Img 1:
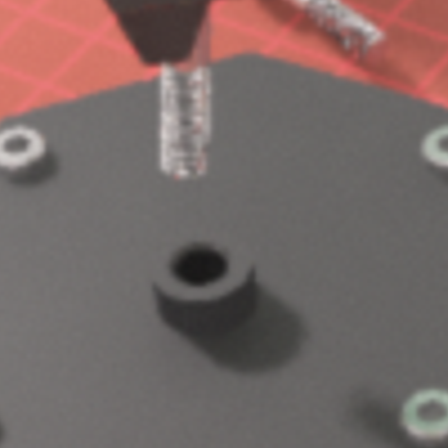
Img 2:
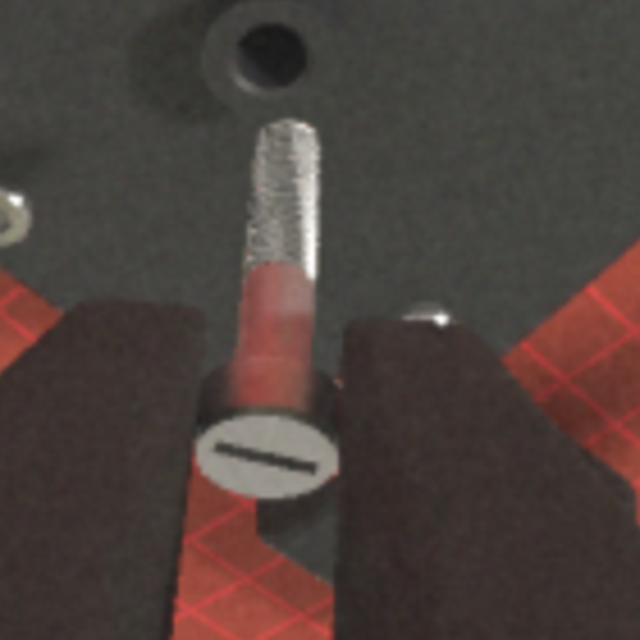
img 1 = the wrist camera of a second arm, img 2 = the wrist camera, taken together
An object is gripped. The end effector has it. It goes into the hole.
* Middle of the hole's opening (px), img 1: (200, 263)
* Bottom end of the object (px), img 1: (183, 165)
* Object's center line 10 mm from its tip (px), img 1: (186, 76)
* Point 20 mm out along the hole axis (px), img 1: (170, 95)
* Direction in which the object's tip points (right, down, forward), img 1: [-0.13, 0.65, 0.75]
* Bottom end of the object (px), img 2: (288, 143)
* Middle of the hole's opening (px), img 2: (270, 60)
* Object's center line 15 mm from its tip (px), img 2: (275, 324)
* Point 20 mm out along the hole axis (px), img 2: (253, 227)
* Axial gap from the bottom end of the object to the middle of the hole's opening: 11 mm
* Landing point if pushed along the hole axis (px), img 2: (294, 63)
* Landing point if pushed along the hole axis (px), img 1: (199, 251)
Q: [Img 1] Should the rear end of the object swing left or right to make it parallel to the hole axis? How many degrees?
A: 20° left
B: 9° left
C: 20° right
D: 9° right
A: B
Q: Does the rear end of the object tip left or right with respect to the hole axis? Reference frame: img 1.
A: Right
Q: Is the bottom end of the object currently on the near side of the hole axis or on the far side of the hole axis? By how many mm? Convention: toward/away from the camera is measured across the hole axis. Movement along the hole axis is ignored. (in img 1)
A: 2 mm to the far side
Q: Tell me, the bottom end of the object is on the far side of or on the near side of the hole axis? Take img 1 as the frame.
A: Far side
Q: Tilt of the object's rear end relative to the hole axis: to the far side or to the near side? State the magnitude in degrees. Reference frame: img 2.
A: 9° to the far side
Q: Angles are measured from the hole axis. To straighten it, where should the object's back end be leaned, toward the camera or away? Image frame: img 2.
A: It should be leaned toward the camera.
